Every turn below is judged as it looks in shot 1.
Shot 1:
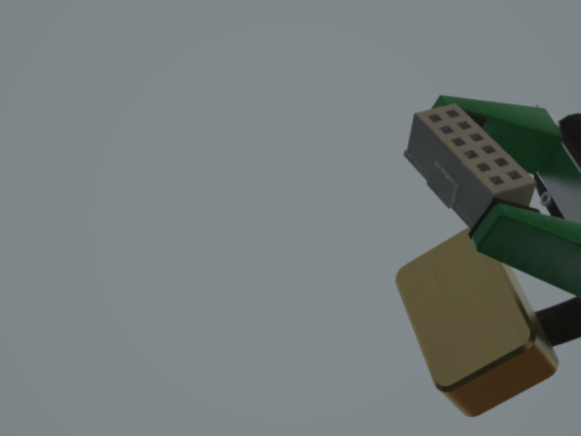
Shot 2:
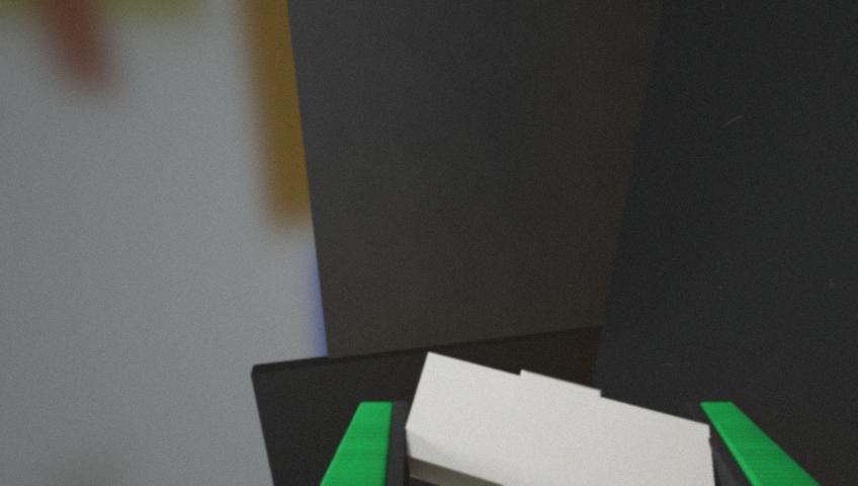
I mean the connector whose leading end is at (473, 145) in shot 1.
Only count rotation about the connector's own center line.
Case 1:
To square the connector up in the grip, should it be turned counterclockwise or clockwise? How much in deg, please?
Clockwise, 16°

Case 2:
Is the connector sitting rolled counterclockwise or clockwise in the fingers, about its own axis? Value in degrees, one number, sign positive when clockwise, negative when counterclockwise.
-16
